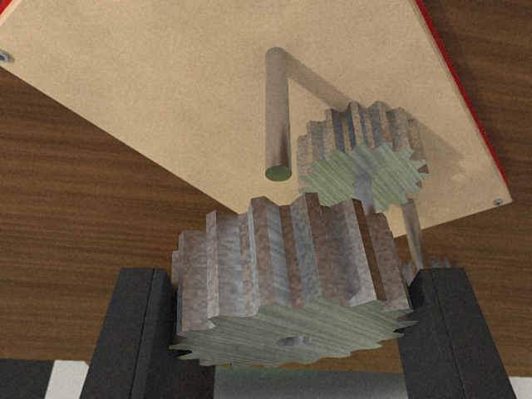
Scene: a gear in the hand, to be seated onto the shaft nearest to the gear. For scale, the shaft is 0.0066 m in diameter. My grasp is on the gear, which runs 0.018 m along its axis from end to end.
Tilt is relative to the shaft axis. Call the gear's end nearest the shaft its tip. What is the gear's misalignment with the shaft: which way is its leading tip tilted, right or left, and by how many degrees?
Left, 5 degrees
